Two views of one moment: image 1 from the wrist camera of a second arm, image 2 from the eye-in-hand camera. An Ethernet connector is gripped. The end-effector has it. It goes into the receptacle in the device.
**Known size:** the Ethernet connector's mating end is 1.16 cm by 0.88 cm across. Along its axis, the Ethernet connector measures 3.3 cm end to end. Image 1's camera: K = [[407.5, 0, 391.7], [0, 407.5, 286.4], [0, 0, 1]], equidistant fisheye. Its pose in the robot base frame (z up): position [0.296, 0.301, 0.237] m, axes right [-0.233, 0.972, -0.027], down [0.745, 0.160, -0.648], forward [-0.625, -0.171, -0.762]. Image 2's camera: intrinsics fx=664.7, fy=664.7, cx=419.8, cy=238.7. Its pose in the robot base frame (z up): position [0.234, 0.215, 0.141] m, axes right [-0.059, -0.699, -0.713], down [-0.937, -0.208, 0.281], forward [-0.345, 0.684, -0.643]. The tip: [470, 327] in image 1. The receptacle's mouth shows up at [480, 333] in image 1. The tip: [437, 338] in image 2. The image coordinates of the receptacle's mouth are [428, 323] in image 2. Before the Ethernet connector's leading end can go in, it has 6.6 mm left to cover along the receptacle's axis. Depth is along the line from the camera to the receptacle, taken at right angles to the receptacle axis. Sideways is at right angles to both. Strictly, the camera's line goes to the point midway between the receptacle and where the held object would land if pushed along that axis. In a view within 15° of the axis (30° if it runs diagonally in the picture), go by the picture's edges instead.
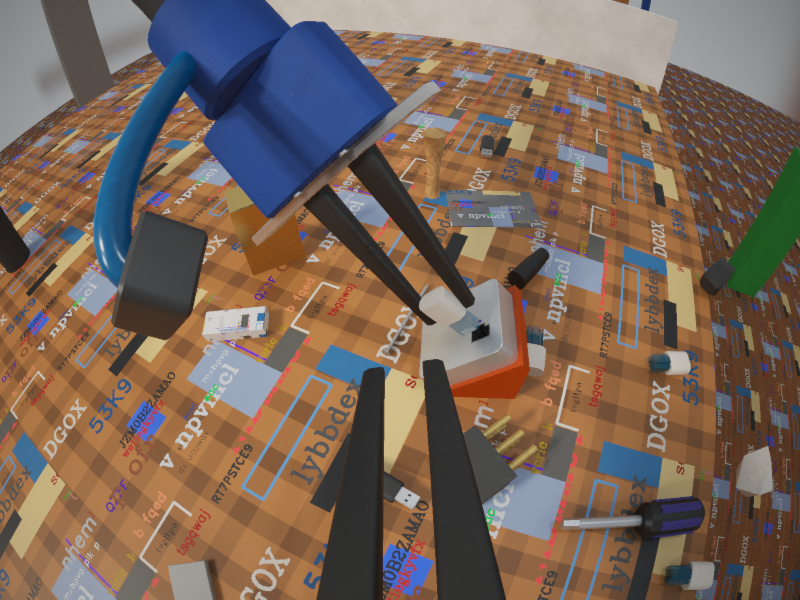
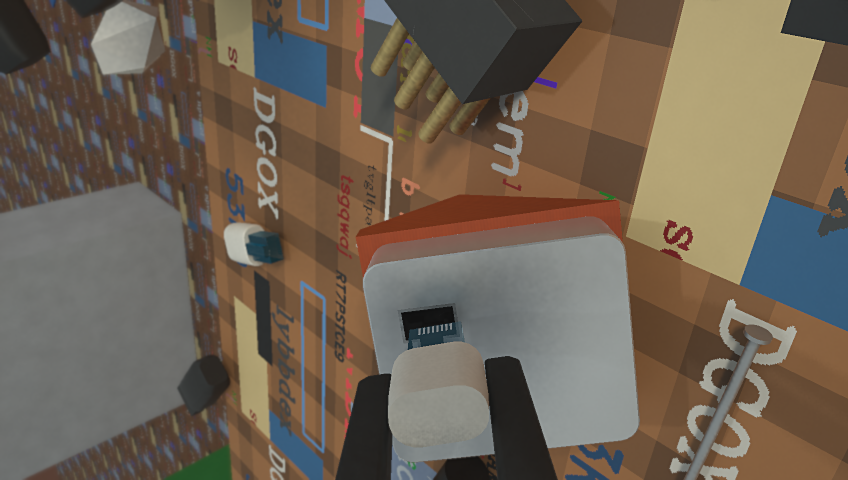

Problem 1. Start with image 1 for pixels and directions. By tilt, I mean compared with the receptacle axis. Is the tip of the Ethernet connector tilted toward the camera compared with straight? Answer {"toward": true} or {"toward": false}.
{"toward": true}
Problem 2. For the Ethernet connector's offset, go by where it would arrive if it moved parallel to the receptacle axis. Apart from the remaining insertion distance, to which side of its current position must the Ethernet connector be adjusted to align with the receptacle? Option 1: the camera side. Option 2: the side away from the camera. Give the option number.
1
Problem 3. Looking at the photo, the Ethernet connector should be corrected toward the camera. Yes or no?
Yes
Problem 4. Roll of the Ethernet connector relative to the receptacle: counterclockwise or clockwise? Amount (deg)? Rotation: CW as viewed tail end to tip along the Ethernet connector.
counterclockwise, 2 deg
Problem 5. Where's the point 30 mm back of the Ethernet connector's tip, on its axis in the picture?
[435, 301]
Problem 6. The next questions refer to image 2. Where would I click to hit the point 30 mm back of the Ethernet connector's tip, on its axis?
[438, 407]
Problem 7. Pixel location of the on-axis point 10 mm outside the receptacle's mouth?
[426, 340]
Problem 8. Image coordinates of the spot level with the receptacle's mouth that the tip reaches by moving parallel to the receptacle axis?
[438, 327]
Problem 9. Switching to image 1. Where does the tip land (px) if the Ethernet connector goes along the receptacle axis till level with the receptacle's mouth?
[477, 332]
